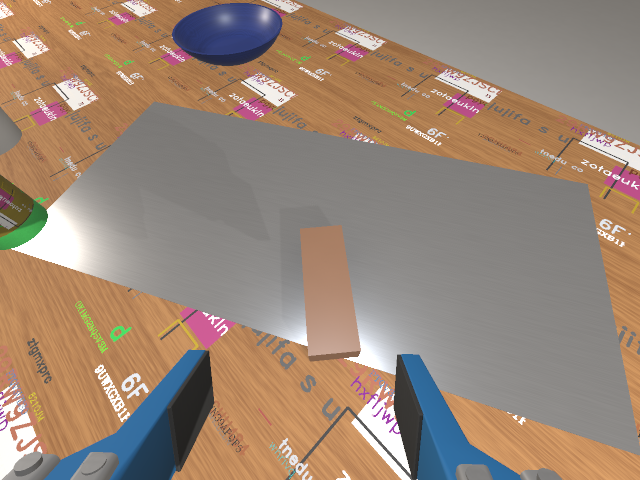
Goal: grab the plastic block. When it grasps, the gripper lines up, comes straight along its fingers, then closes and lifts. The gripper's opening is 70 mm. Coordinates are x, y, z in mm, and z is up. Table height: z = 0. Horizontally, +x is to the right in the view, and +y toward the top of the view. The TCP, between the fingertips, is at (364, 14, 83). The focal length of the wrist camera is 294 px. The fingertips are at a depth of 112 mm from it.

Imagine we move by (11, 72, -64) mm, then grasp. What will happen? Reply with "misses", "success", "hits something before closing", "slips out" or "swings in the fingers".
success

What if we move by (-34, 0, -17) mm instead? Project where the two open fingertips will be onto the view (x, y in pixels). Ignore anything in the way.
(148, 382) and (307, 386)

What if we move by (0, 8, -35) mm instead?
(238, 369) and (379, 372)

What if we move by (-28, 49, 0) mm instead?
(172, 264) and (319, 266)

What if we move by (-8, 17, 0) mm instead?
(200, 333) and (369, 336)

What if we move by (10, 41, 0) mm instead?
(250, 279) and (404, 281)

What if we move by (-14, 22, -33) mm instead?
(215, 338) and (349, 340)

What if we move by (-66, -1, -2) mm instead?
(48, 380) and (224, 384)

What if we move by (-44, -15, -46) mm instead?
(148, 422) and (289, 426)
